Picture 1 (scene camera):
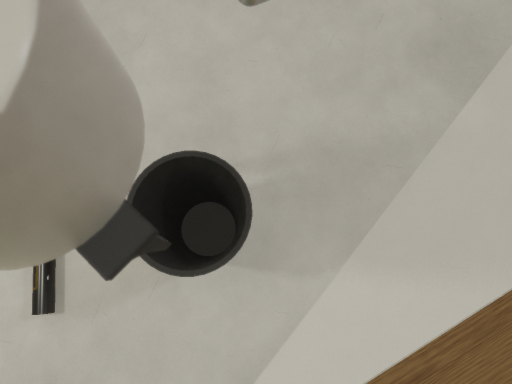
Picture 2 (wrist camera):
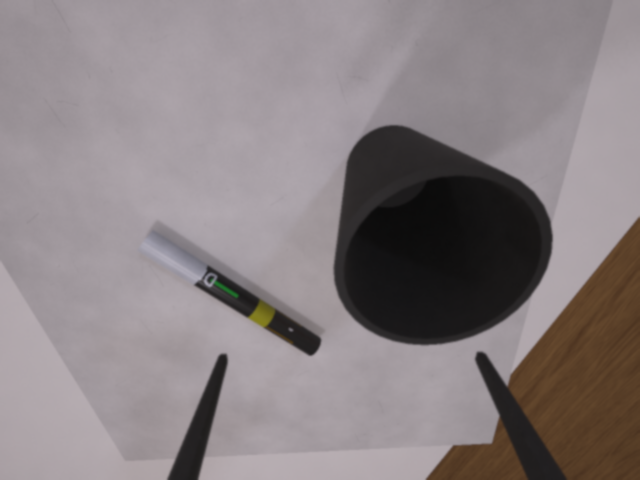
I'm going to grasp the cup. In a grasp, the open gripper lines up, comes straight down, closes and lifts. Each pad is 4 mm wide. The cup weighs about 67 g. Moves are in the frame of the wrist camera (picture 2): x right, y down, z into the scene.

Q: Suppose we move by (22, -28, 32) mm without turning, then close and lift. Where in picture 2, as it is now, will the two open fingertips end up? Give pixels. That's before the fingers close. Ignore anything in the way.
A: (303, 262) and (496, 261)

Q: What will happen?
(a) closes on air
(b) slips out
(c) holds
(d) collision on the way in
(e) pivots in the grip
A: d
